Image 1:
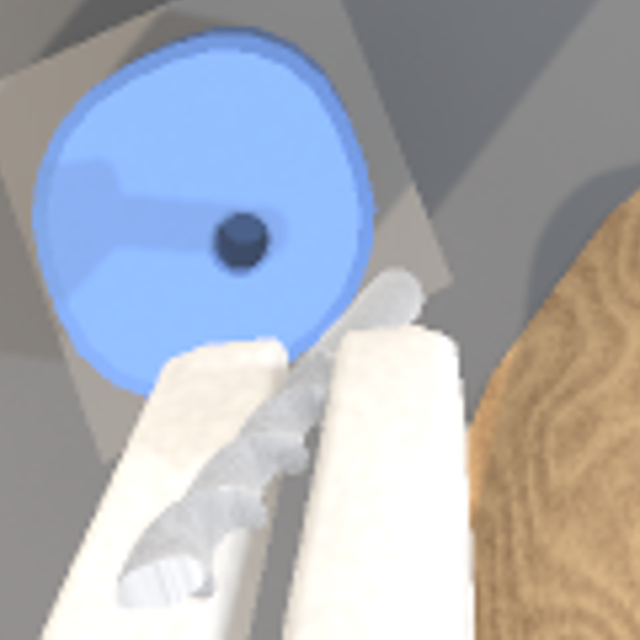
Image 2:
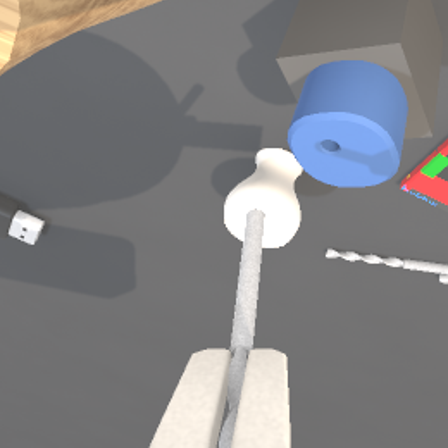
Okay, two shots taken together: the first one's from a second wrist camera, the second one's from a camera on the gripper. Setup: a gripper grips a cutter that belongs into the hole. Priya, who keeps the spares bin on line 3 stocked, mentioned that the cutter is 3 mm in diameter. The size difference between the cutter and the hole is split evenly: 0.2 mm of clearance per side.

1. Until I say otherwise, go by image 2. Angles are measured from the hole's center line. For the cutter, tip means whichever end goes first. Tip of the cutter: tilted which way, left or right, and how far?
11° to the left

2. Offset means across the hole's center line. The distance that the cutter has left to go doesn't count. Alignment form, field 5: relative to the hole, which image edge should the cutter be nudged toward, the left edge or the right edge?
Right edge

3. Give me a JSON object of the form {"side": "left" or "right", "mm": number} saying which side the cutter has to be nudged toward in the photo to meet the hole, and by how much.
{"side": "right", "mm": 8.9}
